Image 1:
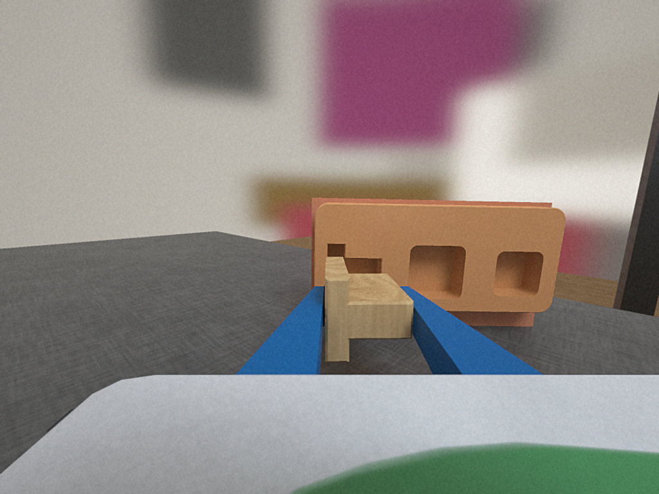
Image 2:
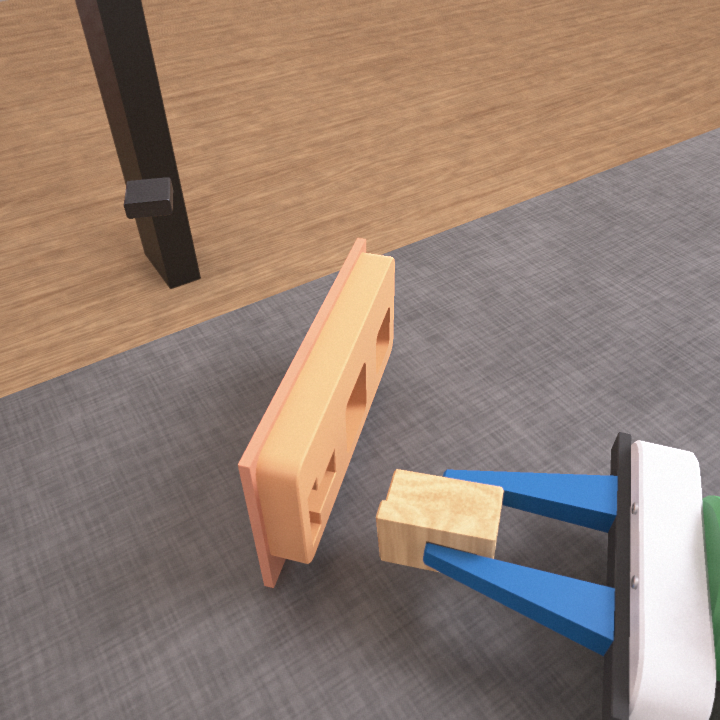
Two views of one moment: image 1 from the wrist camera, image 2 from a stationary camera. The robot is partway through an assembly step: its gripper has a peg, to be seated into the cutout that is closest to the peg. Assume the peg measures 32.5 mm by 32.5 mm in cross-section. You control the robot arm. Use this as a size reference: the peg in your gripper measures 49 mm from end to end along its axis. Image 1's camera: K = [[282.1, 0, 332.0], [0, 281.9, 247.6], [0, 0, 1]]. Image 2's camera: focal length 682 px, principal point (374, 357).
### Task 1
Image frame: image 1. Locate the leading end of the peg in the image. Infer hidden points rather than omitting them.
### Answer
(356, 286)
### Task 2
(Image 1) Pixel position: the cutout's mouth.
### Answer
(354, 271)
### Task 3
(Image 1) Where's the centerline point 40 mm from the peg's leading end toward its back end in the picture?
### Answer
(366, 313)
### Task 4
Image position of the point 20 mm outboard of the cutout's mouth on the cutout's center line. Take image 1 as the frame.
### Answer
(356, 280)
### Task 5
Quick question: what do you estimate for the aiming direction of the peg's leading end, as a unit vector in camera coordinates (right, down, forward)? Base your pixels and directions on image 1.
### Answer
[-0.02, -0.13, 0.99]
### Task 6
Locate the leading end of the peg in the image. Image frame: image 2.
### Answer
(386, 508)
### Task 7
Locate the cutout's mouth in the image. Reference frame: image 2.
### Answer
(323, 491)
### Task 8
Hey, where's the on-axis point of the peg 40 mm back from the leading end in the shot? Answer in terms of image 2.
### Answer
(477, 524)
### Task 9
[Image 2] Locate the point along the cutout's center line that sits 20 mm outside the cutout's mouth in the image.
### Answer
(366, 500)
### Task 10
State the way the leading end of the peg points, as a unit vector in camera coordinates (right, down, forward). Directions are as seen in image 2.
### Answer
[-0.97, -0.13, 0.22]
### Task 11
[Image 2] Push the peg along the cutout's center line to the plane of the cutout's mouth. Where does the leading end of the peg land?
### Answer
(322, 493)
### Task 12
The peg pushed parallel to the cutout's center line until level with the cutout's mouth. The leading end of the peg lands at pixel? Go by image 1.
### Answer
(352, 272)
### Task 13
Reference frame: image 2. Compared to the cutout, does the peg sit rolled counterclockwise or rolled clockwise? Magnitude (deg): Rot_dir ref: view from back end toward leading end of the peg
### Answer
Counterclockwise, 1°
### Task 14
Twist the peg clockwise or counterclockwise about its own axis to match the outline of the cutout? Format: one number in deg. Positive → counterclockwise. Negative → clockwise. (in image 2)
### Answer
-1
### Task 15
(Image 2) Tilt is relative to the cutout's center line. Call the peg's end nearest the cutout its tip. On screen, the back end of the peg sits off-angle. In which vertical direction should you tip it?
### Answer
Down
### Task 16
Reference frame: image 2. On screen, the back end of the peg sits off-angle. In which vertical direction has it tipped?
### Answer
Up
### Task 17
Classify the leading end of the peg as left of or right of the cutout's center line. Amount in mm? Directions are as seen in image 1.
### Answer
Left, 1 mm
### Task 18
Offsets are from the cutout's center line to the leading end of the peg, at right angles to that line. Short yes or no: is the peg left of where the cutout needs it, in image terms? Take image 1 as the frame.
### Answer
Yes
